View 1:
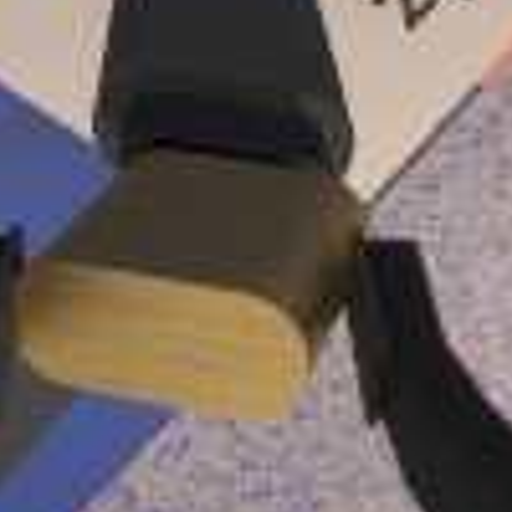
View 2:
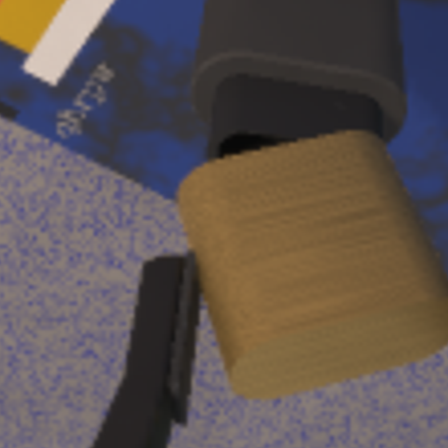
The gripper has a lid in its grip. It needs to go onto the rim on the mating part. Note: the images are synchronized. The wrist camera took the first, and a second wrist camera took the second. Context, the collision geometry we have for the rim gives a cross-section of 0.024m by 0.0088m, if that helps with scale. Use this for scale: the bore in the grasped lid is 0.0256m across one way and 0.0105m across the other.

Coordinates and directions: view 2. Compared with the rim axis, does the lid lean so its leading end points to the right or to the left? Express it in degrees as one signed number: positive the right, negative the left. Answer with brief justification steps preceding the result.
Leading end at (282, 178)
20 mm back along its center line: (330, 300)
If it were straight, that would be at (275, 300)
The difference has a component of 55.3 px to the right
At about 8.62 px/mm, that's 55.3 / 8.62 = 6.4 mm
Its tail end leans asin(6.4 / 20) = 19° that way, so its leading end points to the left
Final answer: -19
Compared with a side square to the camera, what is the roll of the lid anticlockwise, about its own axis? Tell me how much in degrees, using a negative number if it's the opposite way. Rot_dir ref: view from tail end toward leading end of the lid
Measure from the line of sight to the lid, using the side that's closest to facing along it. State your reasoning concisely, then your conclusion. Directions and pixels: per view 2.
Across its leading end, its midline runs from (176, 202) to (384, 155)
Square to the camera, that would run from (181, 218) to (383, 138)
So it's rolled about 13° clockwise
Final answer: -13
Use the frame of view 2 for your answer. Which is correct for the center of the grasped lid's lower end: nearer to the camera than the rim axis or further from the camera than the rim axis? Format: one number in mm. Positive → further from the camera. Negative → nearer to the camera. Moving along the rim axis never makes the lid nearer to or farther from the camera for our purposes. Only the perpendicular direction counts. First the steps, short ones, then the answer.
View 2: leading end at (282, 178), rim at (295, 162)
View 1: leading end at (241, 216), rim at (226, 183)
Let g be the gap along the axis, d the offset away from view 2's camera, and s the offset to the right in view 2
s ≈ -1.6 mm
In view 2 it looks 2.1 mm out along the axis: 0.69 g + 0.72 d + 0.01 s = 2.1
In view 1 it looks 3.6 mm out along the axis: 0.46 g - 0.88 d - 0.11 s = 3.6
Solving: g = 4.6 mm, d = -1.5 mm
Final answer: -1.5
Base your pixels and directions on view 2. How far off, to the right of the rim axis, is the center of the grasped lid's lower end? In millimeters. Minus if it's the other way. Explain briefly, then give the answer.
Leading end at (282, 178), rim at (295, 162)
Gap along the axis ≈ 4.6 mm
Pushed straight on, it lands at (284, 154)
Its miss has a component of 12.1 px to the left
Scale that way ≈ 7.56 px/mm
Offset = 12.1 / 7.56 = 1.6 mm
Final answer: -1.6
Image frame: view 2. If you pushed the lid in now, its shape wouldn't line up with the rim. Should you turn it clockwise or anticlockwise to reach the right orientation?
Turn it clockwise.
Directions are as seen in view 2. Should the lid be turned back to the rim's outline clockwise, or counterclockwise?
clockwise
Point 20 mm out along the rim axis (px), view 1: (231, 280)
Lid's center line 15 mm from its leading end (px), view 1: (196, 279)
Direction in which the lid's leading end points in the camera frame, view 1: [0.34, -0.44, 0.84]
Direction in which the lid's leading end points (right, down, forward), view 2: [-0.26, -0.76, 0.60]
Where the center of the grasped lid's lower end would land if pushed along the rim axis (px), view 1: (240, 196)
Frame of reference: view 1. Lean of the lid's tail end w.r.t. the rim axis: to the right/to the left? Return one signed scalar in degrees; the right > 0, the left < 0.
-18
